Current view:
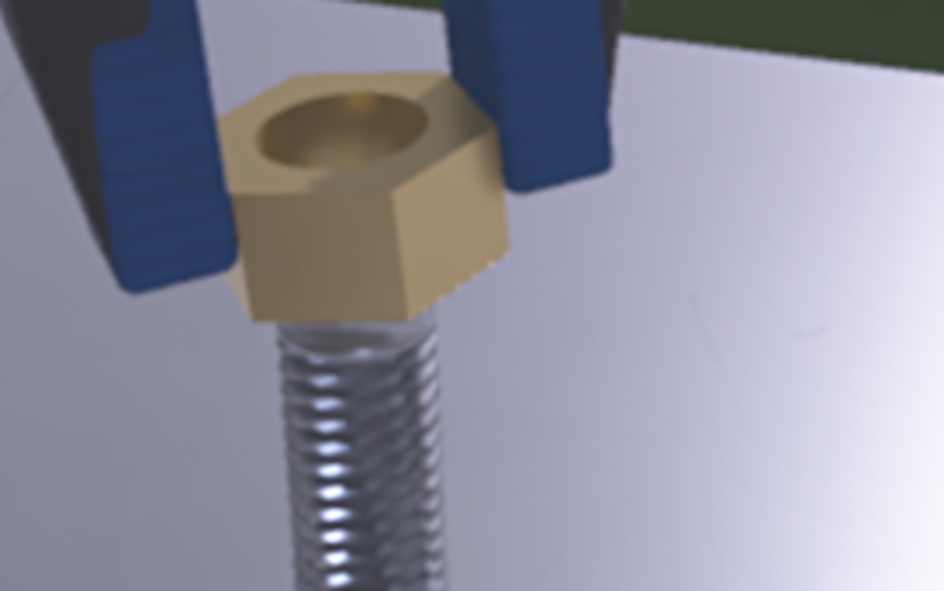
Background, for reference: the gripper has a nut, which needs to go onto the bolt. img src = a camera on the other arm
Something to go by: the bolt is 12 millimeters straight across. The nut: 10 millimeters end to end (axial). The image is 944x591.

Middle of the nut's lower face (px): (359,256)
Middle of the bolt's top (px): (355,313)
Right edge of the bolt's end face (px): (433,308)
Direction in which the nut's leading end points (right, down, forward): [0.08, 0.91, 0.41]
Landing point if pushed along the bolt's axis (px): (363,323)
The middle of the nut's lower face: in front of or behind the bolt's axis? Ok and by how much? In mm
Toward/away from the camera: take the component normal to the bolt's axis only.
2 mm in front
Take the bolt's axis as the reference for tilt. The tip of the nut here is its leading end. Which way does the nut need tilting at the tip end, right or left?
Left
